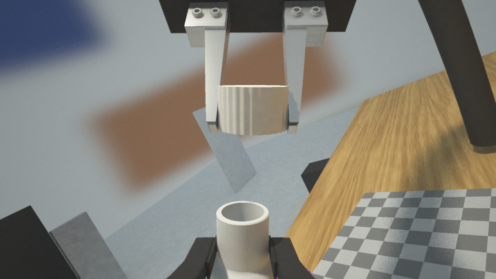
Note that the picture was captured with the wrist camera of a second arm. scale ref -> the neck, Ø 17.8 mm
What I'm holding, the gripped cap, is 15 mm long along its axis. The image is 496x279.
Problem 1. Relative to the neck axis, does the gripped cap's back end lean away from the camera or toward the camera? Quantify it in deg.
Toward, 4°
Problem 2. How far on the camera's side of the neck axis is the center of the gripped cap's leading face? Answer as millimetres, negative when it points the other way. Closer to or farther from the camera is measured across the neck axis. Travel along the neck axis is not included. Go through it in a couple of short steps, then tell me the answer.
Leading end at [252, 128], neck at [242, 211]
Gap along the axis ≈ 27.0 mm
Pushed straight on, it lands at [252, 197]
Its miss has a component of 13.4 px away from the camera
Scale that way ≈ 1.14 px/mm
Offset = 13.4 / 1.14 = 11.8 mm
Answer: -11.8
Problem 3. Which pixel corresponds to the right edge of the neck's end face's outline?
[269, 211]
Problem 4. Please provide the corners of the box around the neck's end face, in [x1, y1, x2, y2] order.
[216, 200, 269, 224]
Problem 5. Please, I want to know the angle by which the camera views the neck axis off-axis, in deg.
65°
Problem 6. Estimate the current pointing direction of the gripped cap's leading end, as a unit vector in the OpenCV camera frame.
[0.00, 0.97, 0.23]
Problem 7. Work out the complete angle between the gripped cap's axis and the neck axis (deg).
4°
